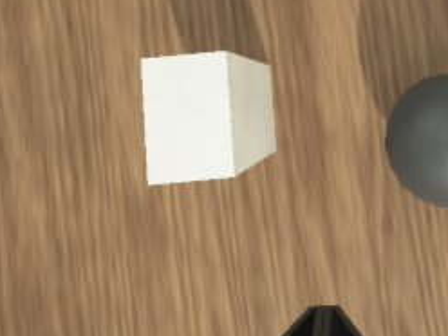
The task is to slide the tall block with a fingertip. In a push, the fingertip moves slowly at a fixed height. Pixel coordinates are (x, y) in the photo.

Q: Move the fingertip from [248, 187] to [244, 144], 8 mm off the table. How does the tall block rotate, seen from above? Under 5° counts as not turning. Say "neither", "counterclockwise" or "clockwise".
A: neither
